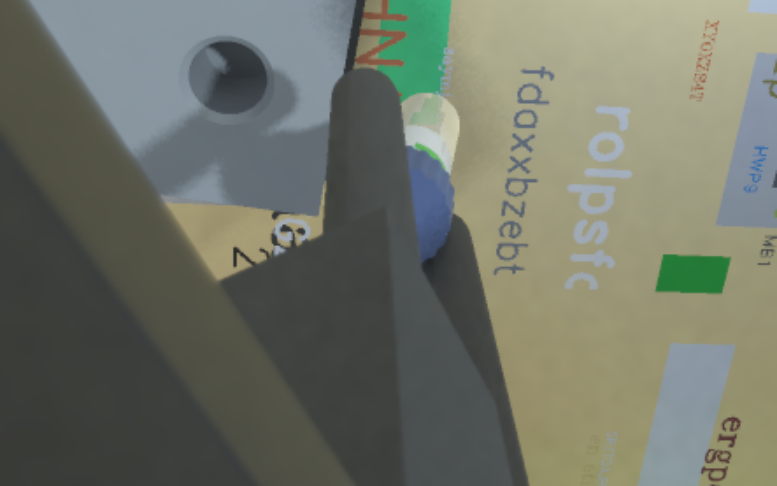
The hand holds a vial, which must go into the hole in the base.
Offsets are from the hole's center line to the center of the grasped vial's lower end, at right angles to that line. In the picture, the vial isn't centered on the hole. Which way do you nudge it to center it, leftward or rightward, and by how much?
Leftward, 39 mm
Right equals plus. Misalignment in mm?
39 mm
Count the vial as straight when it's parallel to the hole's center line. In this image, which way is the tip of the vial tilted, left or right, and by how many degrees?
Right, 10.3 degrees
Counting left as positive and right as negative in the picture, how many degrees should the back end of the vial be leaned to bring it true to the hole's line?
-10.3°
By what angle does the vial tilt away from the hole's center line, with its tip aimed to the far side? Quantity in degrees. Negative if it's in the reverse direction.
6.4
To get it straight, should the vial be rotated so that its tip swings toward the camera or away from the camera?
Toward the camera
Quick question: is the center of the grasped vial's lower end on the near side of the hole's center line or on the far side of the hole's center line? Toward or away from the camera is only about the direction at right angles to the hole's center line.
Far side
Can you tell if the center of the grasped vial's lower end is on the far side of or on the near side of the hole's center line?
Far side
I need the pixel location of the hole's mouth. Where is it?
[227, 81]
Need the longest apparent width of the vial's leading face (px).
59
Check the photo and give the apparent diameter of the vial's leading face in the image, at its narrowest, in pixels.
57
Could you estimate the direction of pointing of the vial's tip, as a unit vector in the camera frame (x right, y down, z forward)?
[0.10, -0.27, 0.96]
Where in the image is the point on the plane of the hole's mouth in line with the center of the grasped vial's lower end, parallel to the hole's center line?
[426, 119]
